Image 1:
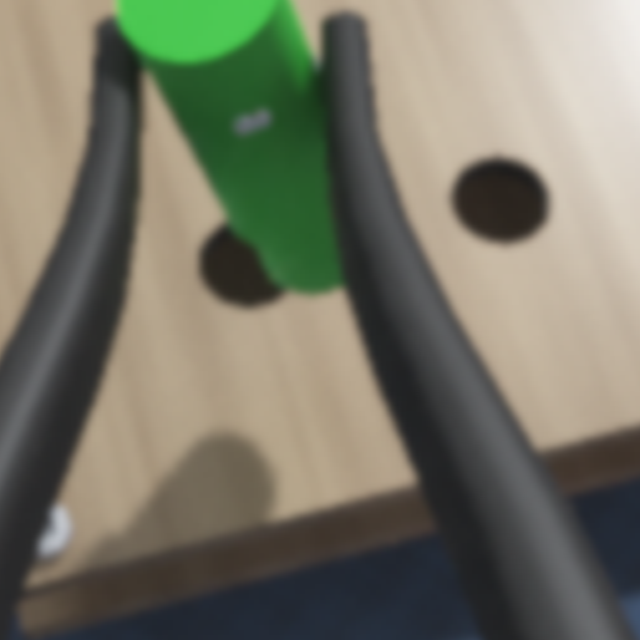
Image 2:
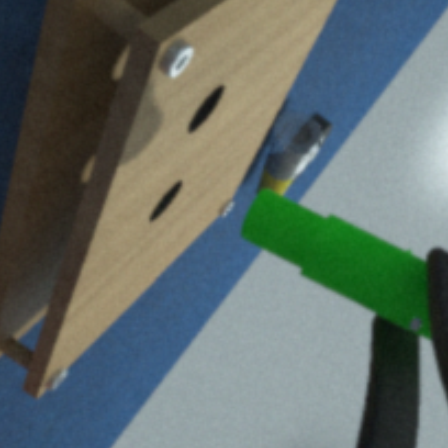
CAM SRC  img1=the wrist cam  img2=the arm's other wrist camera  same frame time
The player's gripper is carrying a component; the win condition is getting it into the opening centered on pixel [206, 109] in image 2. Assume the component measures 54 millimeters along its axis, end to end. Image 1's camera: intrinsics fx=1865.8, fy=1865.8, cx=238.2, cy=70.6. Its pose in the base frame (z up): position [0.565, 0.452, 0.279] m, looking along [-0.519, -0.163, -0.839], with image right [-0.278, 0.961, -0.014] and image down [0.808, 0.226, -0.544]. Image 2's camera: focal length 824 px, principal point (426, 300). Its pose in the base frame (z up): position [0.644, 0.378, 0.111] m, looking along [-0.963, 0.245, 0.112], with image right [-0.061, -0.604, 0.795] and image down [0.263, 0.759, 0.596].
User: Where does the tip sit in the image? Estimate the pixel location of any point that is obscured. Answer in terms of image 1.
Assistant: (317, 248)
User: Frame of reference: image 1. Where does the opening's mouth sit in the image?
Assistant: (248, 262)
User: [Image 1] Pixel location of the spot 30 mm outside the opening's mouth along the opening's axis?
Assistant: (246, 140)
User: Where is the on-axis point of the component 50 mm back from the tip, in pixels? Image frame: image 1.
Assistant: (209, 14)
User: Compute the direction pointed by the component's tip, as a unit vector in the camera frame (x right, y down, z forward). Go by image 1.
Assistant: [0.23, 0.51, 0.83]
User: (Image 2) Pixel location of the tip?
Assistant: (254, 213)
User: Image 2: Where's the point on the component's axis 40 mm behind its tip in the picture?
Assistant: (418, 296)
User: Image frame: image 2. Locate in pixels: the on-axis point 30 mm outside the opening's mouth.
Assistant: (317, 192)
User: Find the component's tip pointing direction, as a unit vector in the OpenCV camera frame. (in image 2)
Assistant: [-0.89, -0.45, 0.02]
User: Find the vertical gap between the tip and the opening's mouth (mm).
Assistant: 22.2 mm
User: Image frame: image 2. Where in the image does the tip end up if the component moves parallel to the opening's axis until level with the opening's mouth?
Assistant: (169, 150)
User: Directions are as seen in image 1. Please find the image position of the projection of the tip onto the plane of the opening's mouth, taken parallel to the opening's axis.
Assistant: (313, 331)
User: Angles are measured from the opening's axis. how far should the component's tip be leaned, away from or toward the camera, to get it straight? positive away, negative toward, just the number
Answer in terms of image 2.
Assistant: -8°
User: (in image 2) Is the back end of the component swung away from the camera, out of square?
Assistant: No
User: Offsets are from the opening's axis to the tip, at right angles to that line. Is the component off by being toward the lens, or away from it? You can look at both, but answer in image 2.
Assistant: Toward the lens, 4.2 mm.
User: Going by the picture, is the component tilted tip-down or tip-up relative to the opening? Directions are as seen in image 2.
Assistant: tip-down
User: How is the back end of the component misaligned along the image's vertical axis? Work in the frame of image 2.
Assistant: Tilted up
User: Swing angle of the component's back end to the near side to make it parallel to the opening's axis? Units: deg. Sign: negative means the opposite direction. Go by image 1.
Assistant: -2
